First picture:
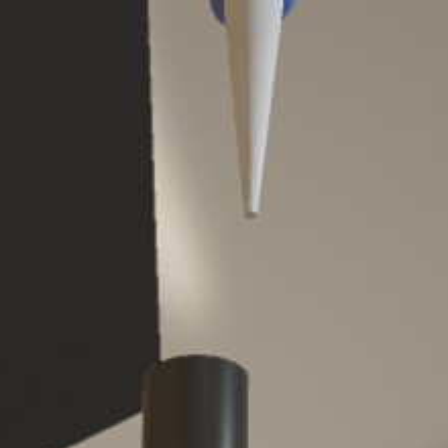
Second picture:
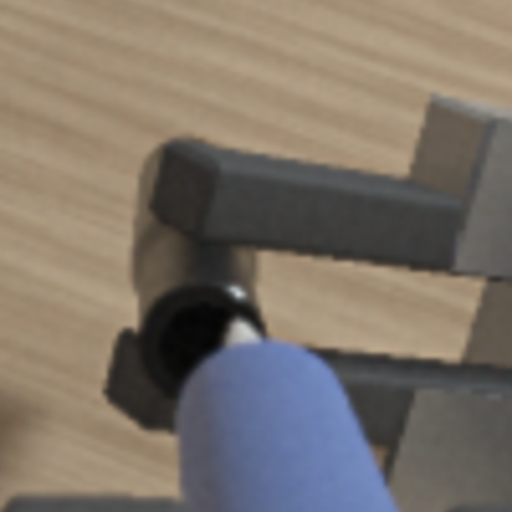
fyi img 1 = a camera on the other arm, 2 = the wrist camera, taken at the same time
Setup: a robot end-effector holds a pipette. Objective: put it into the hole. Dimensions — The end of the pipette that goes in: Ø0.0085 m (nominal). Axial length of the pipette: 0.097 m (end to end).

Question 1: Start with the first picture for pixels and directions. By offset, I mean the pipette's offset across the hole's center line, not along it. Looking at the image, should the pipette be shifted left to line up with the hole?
Yes
